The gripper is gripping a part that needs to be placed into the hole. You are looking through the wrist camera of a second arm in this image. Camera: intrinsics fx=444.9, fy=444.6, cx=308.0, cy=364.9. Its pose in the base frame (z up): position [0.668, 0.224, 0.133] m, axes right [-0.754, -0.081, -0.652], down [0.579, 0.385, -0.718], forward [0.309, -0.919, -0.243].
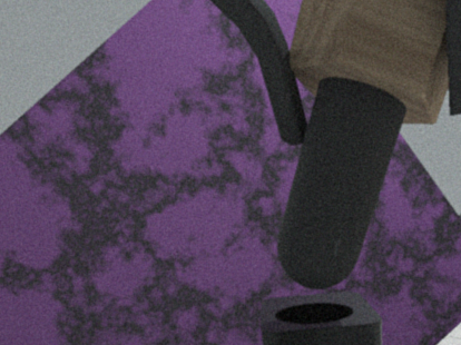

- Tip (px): [306, 286]
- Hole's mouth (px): [314, 312]
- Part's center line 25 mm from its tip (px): [337, 183]
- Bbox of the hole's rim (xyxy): [274, 302, 353, 324]
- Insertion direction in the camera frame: [0.06, 0.93, 0.37]
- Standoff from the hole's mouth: 7.2 mm
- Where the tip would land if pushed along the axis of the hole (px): [308, 314]
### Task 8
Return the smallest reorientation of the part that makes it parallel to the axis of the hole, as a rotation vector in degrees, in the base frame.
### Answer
[-5, 20, -4]
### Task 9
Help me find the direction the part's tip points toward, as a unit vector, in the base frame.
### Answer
[0.83, 0.11, -0.54]
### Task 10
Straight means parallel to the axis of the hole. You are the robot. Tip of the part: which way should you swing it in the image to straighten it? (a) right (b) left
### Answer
a
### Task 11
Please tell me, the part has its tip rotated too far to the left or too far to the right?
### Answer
Too far to the left.
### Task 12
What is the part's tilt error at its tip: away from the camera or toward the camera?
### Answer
The tip is off by 4.4° toward the camera.
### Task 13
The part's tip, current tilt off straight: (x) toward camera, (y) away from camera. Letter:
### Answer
x
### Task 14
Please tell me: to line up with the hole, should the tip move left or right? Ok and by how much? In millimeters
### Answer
1.4 mm right
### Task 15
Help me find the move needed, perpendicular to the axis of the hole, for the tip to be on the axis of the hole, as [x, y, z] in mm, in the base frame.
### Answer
[-1.0, -1.8, -0.8]
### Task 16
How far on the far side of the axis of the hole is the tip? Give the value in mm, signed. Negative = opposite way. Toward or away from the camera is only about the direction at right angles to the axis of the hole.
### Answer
-1.7
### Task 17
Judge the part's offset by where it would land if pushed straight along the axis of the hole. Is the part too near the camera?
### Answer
Yes
